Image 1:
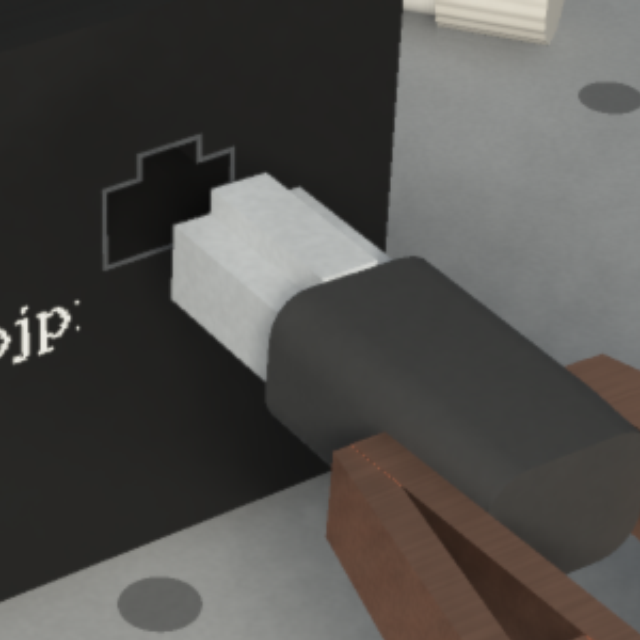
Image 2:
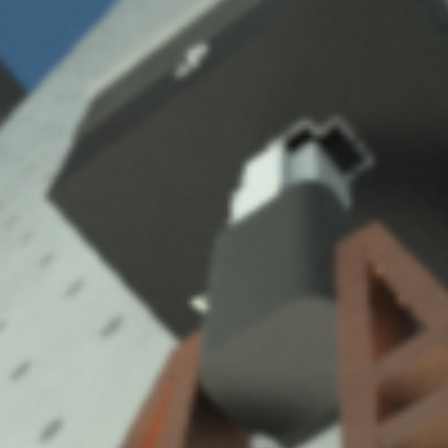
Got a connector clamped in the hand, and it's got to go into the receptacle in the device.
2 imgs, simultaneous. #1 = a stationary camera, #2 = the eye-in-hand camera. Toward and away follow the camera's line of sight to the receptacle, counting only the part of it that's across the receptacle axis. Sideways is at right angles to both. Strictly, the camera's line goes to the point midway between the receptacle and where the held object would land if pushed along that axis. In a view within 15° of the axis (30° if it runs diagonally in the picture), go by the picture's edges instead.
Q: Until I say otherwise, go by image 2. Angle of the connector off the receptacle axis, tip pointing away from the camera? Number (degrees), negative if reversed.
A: 0
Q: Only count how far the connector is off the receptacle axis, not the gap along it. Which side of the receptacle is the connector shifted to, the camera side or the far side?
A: The camera side, 2.1 mm.
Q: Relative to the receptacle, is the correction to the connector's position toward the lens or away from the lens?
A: Away from the lens
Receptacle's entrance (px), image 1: x=168, y=208
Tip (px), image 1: x=233, y=241
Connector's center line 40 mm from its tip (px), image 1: x=560, y=513
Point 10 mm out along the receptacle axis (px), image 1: x=236, y=265
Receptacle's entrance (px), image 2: x=316, y=167
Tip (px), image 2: x=290, y=188
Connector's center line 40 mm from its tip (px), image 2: x=289, y=367
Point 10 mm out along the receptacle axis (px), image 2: x=318, y=197
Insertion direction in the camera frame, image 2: [0.00, -0.19, 0.98]
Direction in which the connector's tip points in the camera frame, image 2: [0.00, -0.19, 0.98]
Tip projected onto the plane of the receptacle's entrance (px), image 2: x=290, y=153
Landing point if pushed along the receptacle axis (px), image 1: x=154, y=174
